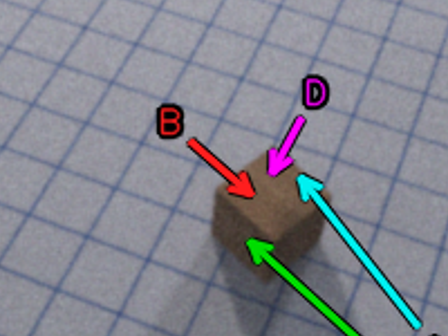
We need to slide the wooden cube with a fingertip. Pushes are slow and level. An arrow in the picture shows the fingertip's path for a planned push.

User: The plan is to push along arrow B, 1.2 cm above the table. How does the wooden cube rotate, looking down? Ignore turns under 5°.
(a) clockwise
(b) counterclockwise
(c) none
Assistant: c
